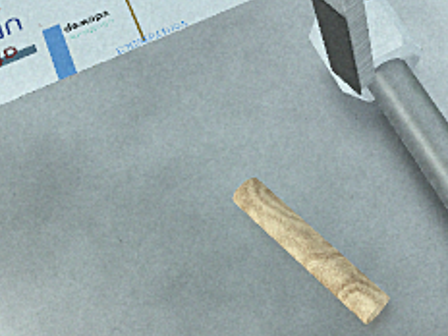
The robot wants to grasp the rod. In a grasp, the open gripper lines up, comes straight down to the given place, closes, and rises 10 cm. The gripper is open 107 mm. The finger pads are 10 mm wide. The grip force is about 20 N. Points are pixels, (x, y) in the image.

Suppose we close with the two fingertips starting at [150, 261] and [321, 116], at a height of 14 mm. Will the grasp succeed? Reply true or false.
false
